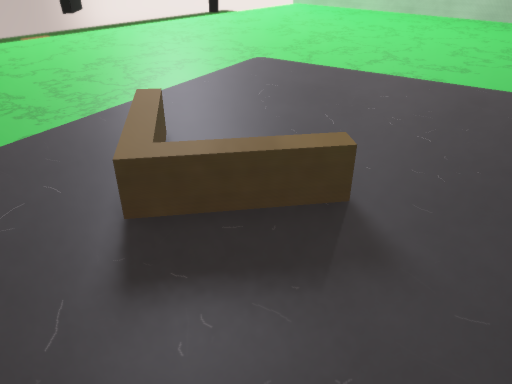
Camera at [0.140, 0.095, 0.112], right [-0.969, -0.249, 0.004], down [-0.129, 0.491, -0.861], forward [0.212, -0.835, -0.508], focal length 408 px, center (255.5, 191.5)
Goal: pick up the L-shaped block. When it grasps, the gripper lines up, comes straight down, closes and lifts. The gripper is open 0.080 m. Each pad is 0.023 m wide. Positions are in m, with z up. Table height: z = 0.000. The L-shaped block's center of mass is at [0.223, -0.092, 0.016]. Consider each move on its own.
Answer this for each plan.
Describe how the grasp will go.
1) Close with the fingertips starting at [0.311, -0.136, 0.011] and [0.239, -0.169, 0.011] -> It's held firmly, and lifts cleanly.
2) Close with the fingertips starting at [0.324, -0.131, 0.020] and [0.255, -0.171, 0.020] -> It's held firmly, and lifts cleanly.
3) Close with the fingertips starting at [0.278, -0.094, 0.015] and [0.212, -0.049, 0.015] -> It slips out as the fingers close.
